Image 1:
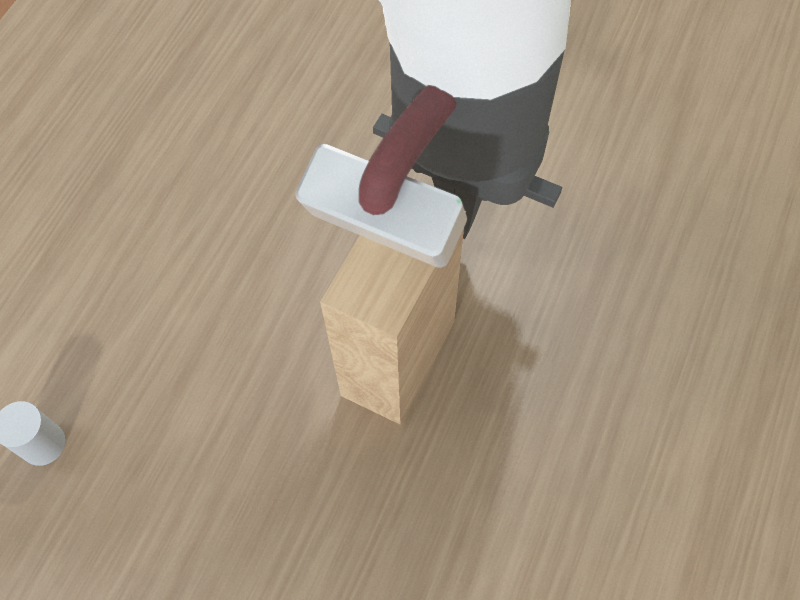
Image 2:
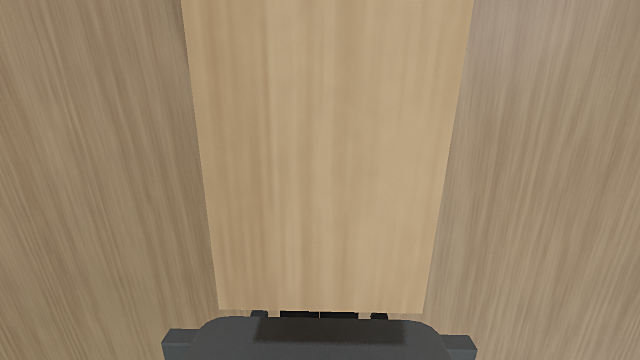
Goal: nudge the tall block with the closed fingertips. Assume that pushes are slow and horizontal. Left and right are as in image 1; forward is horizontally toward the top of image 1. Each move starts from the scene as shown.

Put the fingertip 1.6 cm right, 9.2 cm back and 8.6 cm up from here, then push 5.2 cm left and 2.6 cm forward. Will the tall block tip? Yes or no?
Yes

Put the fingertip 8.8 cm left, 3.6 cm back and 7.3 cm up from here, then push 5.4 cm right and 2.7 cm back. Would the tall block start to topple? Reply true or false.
true

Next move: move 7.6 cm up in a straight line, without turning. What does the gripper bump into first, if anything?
Nothing
